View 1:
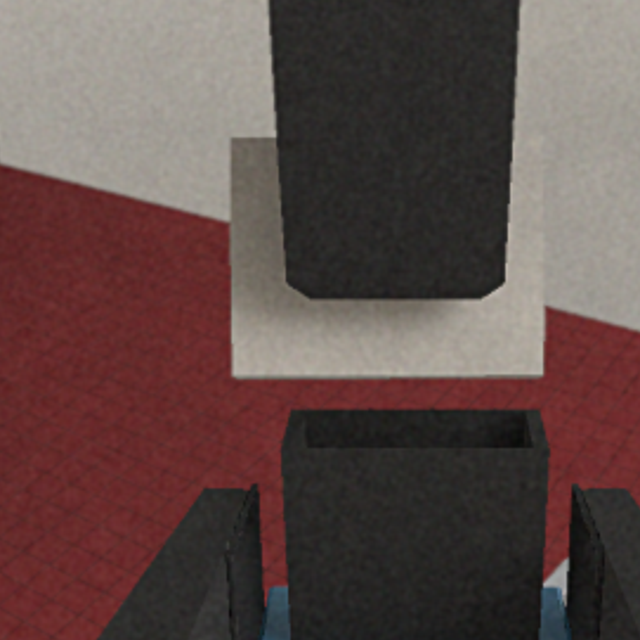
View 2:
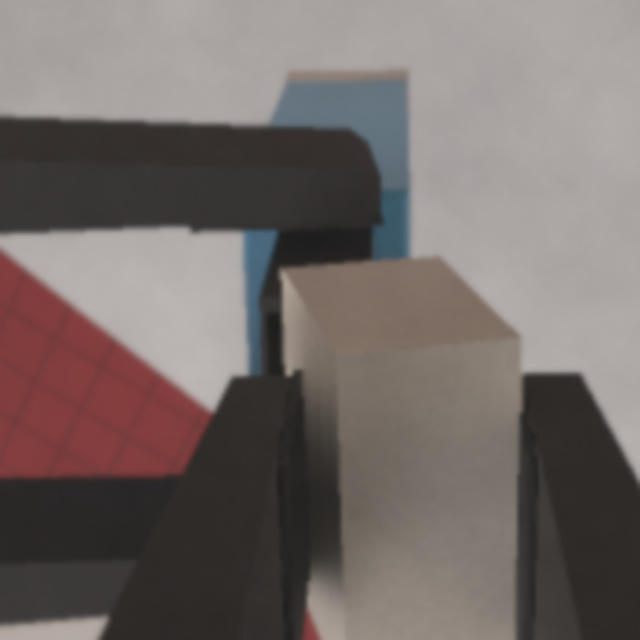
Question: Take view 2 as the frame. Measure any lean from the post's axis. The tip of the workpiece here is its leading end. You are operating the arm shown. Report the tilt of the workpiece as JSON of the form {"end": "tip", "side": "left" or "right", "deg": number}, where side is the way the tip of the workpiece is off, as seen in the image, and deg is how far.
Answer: {"end": "tip", "side": "left", "deg": 14}
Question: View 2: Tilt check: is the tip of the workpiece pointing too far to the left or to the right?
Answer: left
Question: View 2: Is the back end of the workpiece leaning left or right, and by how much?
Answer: Right, 14°
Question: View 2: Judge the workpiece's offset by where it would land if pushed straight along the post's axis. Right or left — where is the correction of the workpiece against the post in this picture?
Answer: Left
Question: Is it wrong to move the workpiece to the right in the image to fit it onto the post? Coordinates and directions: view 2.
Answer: Yes
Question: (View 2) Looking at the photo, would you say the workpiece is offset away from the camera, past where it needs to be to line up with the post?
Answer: No
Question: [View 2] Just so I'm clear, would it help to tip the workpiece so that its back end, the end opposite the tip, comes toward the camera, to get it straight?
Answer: No
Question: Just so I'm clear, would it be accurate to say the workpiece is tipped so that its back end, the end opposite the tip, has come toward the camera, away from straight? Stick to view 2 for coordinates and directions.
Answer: Yes
